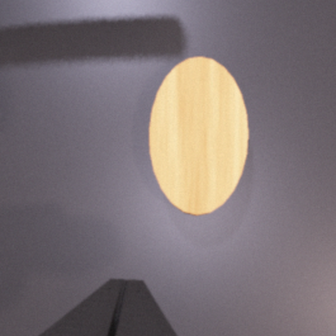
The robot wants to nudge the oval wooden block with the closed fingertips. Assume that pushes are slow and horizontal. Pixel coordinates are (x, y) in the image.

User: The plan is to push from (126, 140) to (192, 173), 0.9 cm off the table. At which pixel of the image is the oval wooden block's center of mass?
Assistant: (198, 136)

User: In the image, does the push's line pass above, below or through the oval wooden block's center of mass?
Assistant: Below it

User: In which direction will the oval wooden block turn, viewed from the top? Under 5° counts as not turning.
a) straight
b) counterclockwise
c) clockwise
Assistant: b
